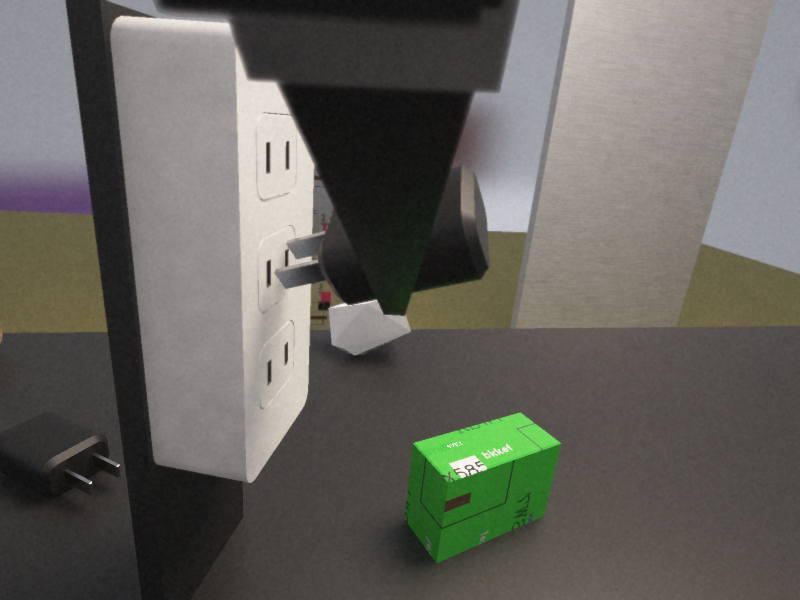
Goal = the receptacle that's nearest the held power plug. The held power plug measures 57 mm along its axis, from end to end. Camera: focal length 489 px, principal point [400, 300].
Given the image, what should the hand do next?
Swing the held power plug's tail end 18.4° toward the bottom of the picture and 10.4° to the far side, pivoting on its leading end. Roll it 26.5° clockwise, as seen from its tail end. Move the held power plug 1.1 mm toward the bottom of the picture and 0.7 mm to the near side. Then guide it straight in.
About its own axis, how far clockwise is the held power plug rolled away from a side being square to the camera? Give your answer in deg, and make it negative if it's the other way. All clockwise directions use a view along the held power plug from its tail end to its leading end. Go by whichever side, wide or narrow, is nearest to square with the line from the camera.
-34.9
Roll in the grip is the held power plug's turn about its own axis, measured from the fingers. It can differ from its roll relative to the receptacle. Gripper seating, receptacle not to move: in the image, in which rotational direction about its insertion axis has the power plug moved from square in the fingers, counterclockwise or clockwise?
Clockwise
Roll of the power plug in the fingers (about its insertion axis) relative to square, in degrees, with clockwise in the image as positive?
17.6°
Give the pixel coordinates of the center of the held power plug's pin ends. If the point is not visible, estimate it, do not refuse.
[285, 264]
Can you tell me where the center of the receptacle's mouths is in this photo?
[278, 267]
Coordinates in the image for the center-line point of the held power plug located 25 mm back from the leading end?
[365, 245]
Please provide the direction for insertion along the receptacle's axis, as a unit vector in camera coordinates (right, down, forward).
[-0.98, -0.14, 0.13]
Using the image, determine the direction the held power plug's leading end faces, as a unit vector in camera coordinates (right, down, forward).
[-0.94, 0.18, 0.30]
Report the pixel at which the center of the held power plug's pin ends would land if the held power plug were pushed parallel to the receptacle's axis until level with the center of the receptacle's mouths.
[279, 263]
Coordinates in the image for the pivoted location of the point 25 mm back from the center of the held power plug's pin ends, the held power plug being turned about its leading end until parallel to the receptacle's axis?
[371, 276]
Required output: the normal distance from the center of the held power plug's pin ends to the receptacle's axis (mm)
1.3
